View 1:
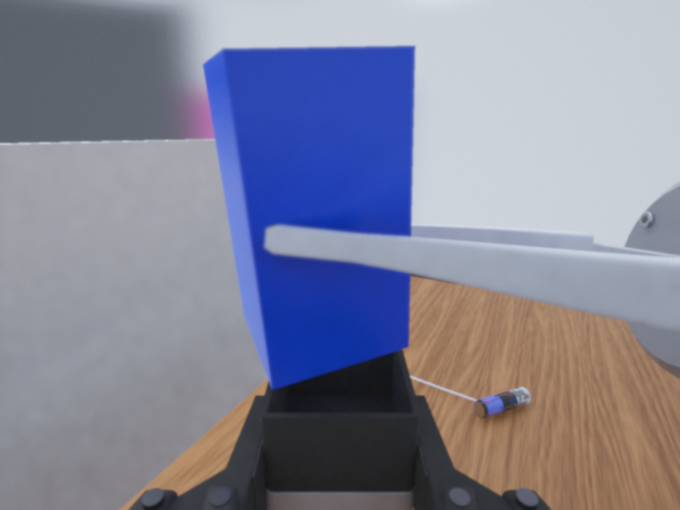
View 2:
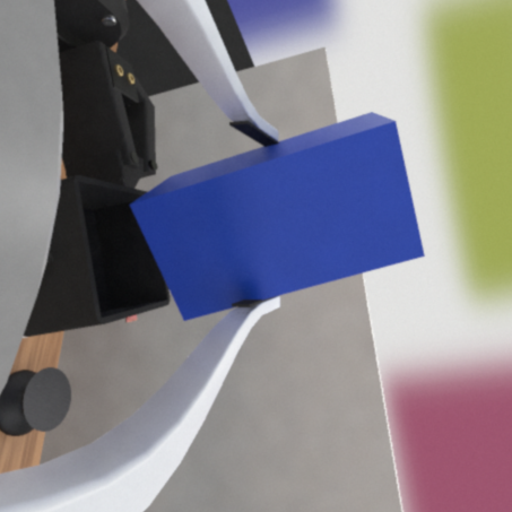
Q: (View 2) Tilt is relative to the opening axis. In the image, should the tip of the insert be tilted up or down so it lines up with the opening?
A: up
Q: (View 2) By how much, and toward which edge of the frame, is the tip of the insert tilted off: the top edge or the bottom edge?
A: 4.9° toward the bottom edge
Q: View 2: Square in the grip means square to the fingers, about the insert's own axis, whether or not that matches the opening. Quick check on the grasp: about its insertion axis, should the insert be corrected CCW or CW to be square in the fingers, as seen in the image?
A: CW
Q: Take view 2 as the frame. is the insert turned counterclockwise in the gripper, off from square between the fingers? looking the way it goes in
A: yes
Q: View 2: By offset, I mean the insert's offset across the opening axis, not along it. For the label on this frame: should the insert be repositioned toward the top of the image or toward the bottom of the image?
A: Top
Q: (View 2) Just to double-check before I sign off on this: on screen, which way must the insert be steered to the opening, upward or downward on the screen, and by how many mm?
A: Upward, 1 mm
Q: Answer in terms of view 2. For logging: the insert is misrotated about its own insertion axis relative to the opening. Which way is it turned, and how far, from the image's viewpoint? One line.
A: counterclockwise 22.6 degrees
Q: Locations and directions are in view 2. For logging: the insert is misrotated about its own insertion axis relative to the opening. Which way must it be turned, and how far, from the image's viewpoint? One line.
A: clockwise 22.6 degrees
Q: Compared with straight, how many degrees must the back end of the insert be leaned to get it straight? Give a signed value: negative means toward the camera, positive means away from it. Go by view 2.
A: -3.3°
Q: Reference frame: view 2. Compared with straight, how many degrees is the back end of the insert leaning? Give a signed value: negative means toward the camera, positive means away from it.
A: +3.3°
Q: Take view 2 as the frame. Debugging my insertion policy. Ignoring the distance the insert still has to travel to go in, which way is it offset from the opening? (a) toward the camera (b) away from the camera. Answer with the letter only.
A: b
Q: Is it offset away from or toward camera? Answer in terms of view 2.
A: Away
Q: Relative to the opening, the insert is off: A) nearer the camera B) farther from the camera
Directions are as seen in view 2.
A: B
